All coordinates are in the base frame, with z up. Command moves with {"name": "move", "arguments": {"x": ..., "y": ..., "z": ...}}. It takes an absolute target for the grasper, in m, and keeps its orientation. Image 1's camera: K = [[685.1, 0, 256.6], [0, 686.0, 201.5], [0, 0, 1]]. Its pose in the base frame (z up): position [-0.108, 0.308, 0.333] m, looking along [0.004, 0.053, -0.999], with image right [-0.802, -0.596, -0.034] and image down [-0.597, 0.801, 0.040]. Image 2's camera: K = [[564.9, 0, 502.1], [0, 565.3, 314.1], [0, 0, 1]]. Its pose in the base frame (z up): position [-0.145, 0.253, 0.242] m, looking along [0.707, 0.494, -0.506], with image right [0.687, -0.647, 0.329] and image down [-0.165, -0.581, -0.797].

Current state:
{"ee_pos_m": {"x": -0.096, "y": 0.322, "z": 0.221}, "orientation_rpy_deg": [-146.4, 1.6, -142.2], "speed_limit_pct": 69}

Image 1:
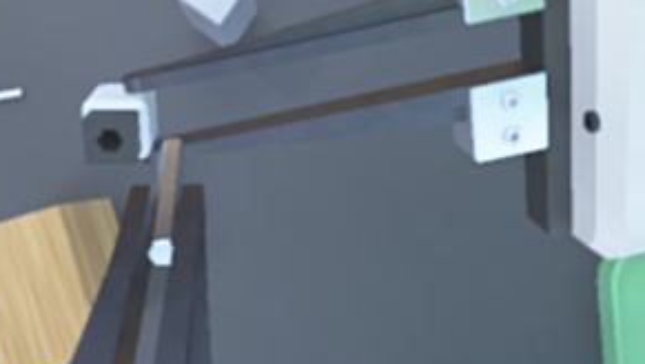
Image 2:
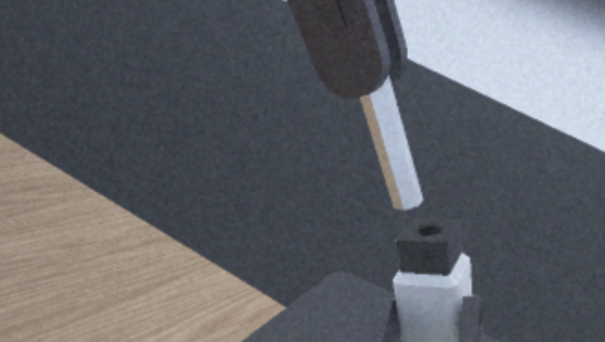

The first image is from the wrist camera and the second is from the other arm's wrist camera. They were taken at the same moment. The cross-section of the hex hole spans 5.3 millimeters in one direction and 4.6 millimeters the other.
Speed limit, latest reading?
69%
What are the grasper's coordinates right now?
{"x": -0.096, "y": 0.322, "z": 0.221}
